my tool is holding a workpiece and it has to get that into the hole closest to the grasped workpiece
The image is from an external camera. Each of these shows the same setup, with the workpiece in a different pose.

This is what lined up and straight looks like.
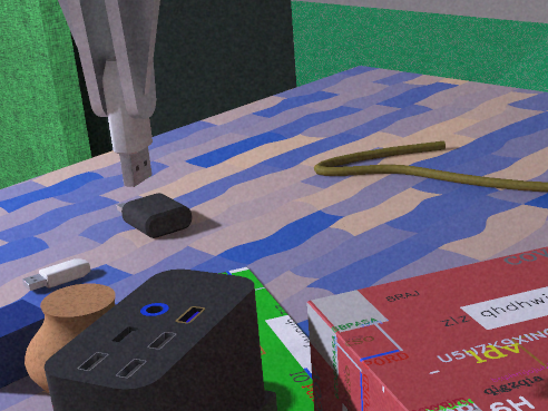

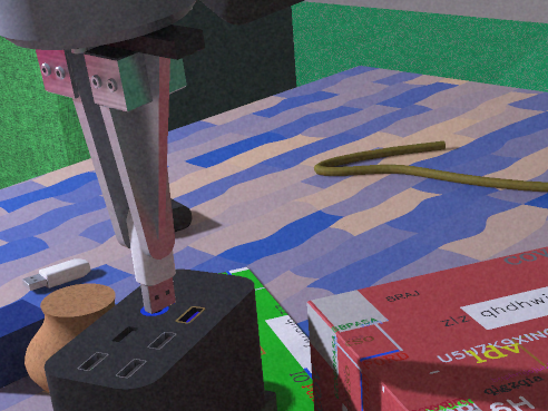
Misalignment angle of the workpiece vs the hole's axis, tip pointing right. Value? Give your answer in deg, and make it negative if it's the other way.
0
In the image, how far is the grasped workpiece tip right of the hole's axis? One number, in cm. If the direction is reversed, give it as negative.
0.1
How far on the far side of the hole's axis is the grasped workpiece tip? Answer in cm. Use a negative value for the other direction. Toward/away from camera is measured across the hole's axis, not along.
0.2
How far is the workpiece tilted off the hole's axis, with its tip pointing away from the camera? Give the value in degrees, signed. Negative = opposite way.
0
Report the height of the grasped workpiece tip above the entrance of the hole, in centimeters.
1.3 cm

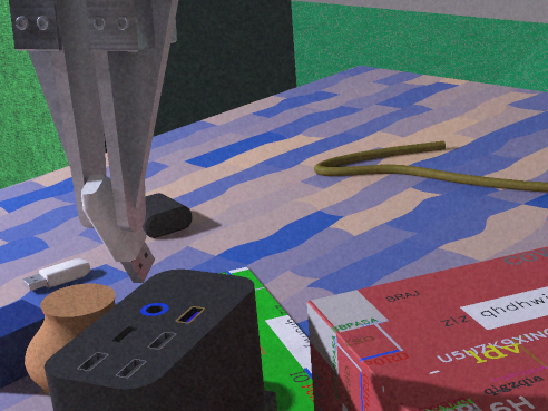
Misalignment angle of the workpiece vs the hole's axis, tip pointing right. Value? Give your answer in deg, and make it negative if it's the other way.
17
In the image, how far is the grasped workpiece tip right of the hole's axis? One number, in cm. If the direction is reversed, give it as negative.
-0.3
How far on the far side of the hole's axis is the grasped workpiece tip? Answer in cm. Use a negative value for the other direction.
-0.4
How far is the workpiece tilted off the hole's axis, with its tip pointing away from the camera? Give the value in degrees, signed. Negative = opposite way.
17
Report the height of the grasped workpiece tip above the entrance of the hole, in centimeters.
3.1 cm

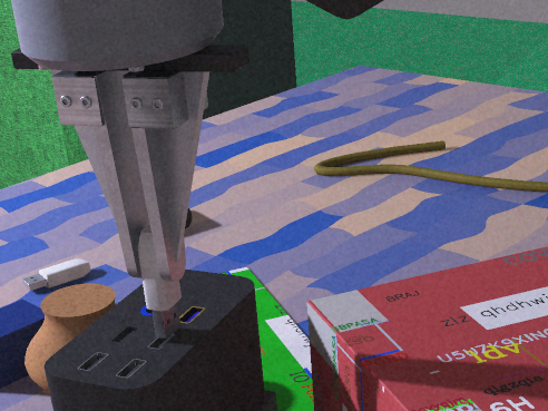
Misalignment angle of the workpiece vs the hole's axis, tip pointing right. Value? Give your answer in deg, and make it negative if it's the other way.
0
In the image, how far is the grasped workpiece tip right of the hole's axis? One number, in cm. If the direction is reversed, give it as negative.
0.3
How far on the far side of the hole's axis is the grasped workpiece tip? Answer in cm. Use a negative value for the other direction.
0.4
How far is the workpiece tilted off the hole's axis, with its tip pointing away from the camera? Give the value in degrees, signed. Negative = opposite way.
0
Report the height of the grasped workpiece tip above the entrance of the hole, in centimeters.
0.2 cm

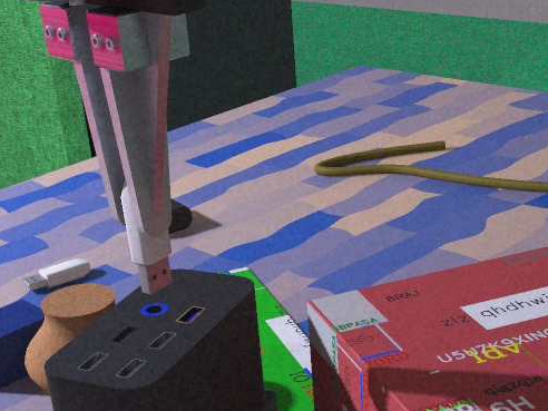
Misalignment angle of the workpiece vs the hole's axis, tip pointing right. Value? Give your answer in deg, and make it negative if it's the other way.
1
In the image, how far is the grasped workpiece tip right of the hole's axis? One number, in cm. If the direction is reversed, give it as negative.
0.1
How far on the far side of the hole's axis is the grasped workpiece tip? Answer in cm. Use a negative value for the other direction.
-0.4
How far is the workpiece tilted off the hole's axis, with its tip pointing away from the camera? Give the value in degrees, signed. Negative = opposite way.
-1
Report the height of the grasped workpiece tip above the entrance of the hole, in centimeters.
2.4 cm

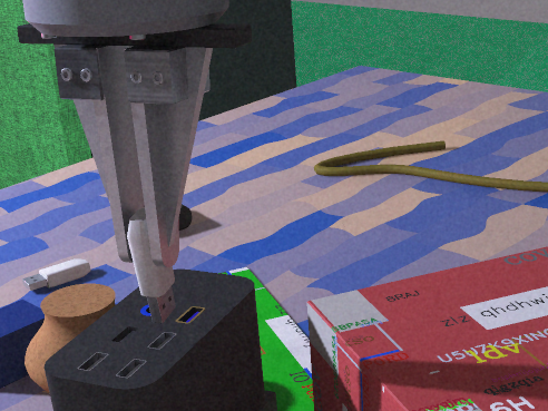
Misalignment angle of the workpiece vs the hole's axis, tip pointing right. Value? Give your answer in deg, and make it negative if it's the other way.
4
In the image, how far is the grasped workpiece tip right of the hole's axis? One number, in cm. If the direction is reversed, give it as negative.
0.2
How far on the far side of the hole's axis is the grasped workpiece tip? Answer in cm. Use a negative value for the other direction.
0.4
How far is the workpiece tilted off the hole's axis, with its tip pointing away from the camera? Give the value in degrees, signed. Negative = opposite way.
5
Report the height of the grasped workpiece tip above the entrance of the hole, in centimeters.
0.9 cm

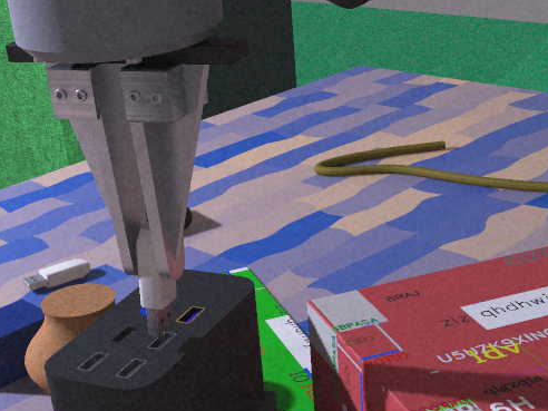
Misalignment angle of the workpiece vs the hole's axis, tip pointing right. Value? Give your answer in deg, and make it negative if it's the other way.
-4
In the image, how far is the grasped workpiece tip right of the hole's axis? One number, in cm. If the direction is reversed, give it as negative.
0.0
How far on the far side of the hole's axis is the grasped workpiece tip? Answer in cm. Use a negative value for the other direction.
-0.2
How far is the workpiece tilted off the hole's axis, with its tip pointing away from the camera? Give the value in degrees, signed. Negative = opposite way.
2
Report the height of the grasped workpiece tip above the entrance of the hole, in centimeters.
0.5 cm

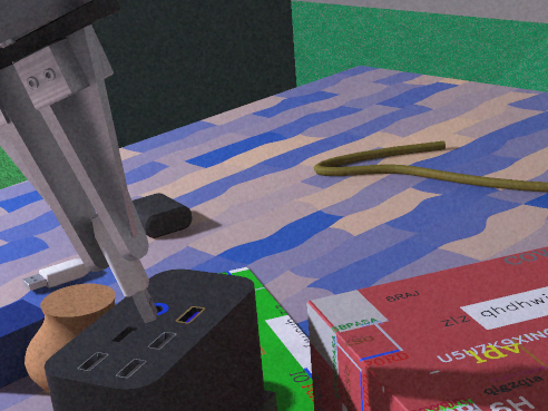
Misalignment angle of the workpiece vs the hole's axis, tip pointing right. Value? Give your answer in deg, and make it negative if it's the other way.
17
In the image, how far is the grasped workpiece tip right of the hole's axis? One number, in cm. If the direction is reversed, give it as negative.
-0.3
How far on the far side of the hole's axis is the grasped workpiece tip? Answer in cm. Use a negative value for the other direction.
-0.4
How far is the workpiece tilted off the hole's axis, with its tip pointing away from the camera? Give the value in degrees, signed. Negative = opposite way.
-12
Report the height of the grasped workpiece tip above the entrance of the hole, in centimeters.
1.2 cm
